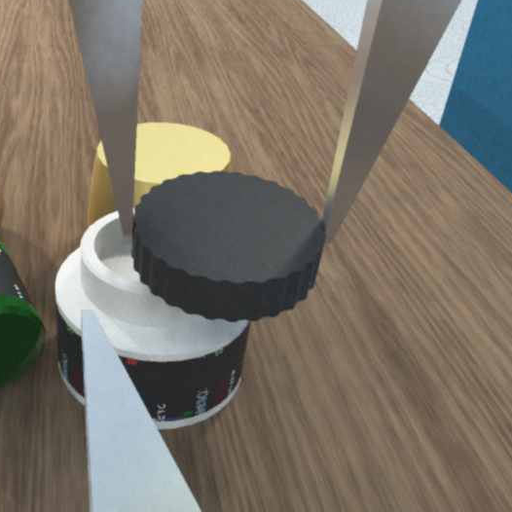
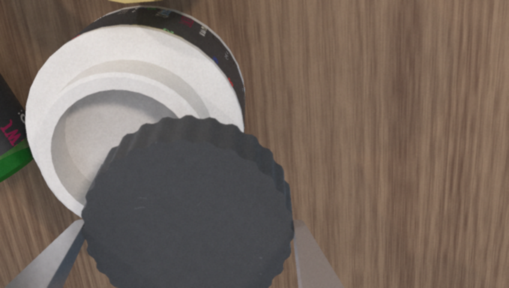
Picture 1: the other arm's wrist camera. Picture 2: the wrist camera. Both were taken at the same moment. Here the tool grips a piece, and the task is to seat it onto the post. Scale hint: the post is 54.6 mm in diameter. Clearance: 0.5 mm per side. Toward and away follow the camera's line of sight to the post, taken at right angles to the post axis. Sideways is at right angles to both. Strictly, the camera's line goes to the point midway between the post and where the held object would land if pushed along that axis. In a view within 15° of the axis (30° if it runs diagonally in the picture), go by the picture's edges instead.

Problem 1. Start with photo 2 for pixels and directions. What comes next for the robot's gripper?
Swing the piece's rear end 3° nearer to the camera, pivoting on its leading end. Move the piece 24.8 mm to the left and 5.2 mm nearer to the camera. Then guide it straight on.
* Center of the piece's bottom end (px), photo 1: [221, 257]
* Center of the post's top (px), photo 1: [155, 245]
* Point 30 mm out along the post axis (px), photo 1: [160, 172]
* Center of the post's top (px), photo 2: [123, 158]
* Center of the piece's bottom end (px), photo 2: [193, 204]
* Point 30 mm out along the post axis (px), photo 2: [98, 207]
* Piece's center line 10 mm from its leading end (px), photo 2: [189, 222]
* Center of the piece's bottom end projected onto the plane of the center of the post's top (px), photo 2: [195, 196]
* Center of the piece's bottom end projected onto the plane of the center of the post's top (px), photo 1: [220, 269]
